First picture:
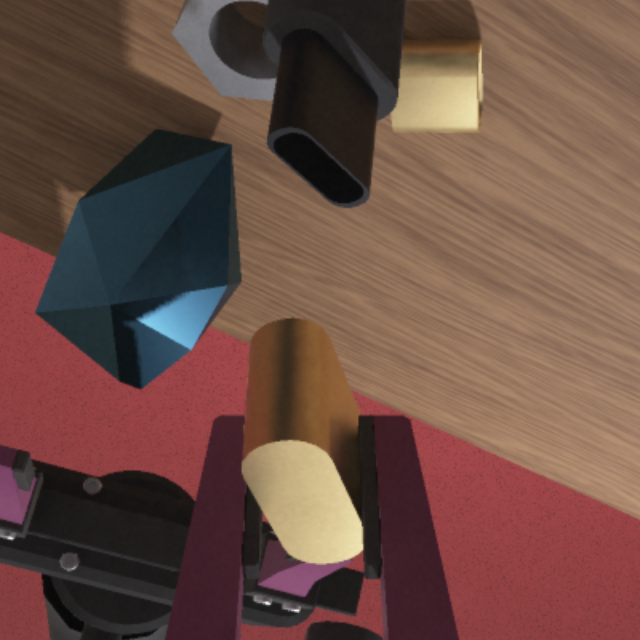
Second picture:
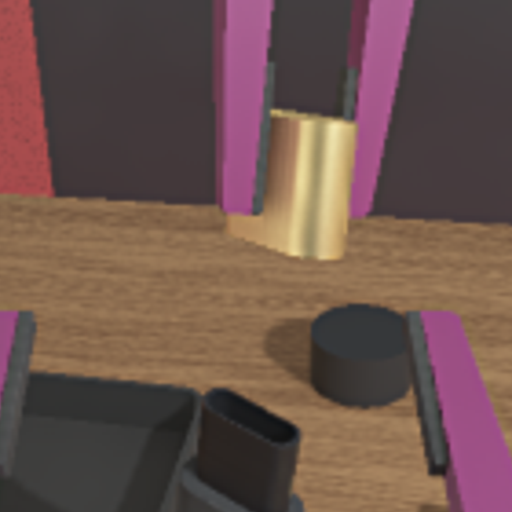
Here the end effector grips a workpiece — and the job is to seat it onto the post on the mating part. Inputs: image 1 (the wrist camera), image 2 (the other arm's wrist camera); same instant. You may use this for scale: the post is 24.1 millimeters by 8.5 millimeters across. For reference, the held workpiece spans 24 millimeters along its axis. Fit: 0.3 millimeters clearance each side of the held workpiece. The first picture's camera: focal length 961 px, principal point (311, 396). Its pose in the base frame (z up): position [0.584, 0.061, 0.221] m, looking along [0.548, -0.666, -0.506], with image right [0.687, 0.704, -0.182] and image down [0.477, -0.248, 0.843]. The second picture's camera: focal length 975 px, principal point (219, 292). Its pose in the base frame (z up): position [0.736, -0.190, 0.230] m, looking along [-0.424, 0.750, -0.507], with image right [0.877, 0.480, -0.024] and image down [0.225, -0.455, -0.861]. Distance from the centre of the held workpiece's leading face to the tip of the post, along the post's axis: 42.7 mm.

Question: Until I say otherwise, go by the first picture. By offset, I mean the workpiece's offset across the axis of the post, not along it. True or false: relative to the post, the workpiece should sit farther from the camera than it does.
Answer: True
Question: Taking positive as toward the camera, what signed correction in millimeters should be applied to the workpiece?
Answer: -1.7 mm
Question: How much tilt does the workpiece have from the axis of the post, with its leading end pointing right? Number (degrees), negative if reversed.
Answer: -4
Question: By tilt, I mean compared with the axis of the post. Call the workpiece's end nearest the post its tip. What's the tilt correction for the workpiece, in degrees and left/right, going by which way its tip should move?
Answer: 4° right
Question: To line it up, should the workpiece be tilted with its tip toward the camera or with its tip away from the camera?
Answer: Tilt it 20° with its tip toward the camera.
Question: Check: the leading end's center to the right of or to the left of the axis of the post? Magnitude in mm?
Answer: 2.1 mm right
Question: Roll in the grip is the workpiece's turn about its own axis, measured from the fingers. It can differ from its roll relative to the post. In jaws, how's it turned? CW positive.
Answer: -18°
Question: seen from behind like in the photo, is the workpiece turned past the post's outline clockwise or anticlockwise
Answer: clockwise
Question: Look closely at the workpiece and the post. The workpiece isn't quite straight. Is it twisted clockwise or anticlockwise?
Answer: clockwise
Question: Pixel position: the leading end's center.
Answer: (307, 383)
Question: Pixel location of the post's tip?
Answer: (319, 169)
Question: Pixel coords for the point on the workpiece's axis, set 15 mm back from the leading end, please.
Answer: (307, 455)
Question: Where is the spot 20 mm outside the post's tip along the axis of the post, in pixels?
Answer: (308, 265)
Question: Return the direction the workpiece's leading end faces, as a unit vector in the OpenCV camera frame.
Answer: [0.00, -0.71, 0.70]
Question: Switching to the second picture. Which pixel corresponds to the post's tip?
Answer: (251, 416)
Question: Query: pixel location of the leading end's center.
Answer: (282, 244)
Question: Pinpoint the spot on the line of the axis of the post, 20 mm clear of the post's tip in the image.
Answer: (261, 343)
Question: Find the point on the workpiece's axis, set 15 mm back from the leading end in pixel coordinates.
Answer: (290, 166)
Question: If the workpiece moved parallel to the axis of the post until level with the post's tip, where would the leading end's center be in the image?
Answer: (259, 410)
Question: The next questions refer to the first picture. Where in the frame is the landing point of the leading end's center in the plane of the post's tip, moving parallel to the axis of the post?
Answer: (332, 165)
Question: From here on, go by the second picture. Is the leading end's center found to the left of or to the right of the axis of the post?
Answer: Right
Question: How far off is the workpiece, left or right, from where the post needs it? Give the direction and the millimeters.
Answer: 1.4 mm right
